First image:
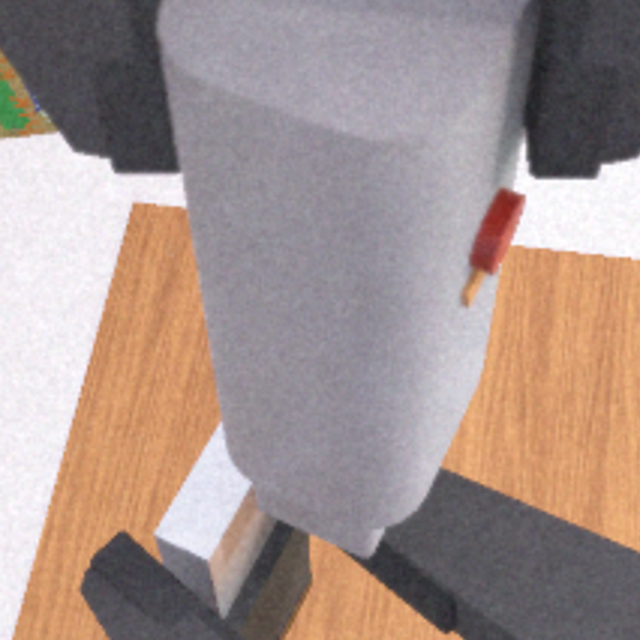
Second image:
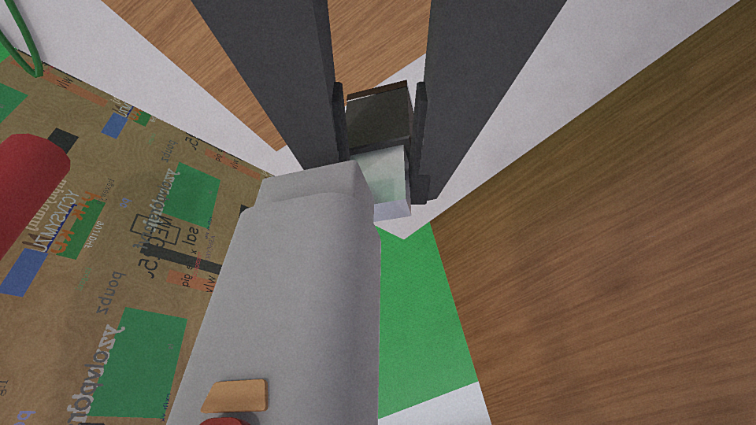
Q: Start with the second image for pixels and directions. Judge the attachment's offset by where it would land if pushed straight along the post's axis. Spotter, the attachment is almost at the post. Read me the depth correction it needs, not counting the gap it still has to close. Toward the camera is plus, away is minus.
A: -8 mm
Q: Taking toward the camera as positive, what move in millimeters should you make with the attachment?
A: -8 mm
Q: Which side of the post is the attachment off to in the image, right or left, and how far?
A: Left, 18 mm
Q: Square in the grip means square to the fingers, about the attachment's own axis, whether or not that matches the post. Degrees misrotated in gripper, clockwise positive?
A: +24.6°
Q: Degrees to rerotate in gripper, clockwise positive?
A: -24.6°
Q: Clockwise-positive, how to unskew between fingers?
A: -24.6°
